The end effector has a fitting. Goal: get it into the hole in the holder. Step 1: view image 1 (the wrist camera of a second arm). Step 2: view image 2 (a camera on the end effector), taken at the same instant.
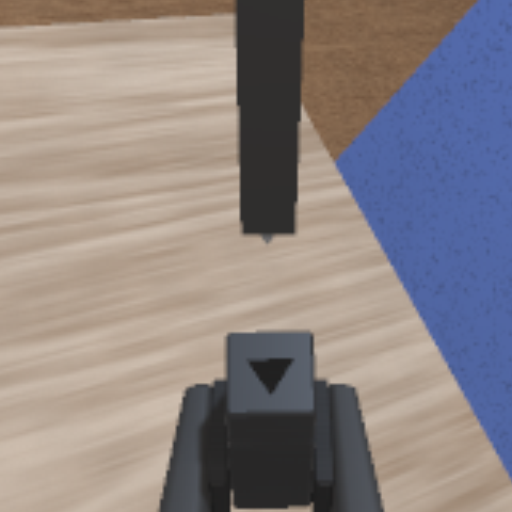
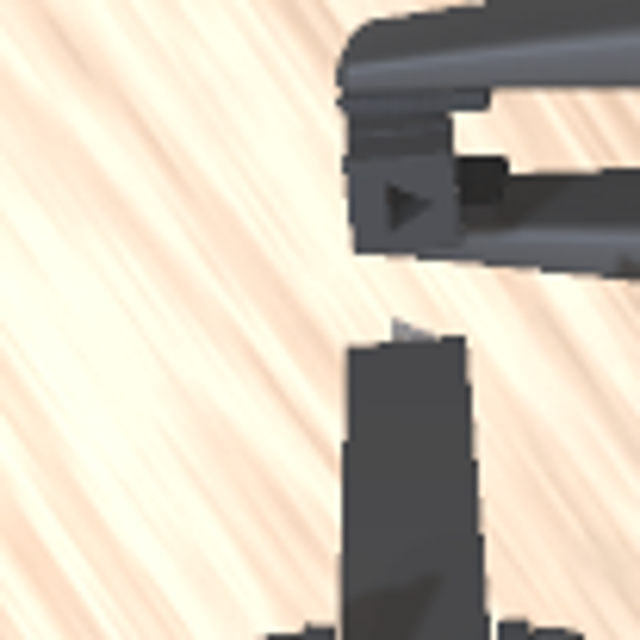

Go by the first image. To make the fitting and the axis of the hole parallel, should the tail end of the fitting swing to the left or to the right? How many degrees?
0°
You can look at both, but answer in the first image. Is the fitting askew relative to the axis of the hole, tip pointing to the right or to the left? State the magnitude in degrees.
0°
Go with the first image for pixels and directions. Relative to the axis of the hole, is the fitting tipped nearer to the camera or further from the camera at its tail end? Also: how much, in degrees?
0°
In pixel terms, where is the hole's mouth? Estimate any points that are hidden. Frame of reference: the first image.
(270, 371)
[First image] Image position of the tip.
(267, 224)
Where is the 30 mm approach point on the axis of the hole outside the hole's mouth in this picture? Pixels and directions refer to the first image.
(270, 209)
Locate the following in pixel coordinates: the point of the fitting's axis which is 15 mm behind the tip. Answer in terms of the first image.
(267, 115)
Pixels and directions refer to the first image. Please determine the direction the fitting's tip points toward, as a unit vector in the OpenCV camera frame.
[0.01, 0.59, 0.81]
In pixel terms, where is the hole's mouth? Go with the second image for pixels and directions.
(403, 206)
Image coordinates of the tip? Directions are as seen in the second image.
(407, 337)
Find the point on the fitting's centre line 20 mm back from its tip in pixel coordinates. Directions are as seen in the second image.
(411, 449)
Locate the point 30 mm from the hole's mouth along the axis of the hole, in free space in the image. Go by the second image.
(406, 345)
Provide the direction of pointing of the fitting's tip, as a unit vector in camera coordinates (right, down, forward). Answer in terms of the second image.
[0.00, -0.50, 0.87]
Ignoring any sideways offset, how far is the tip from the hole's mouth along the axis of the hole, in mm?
27.9 mm
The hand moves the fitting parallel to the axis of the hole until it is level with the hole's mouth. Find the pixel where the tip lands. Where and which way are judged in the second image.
(404, 209)
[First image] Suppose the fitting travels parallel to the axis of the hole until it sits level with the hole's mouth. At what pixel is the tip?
(268, 372)
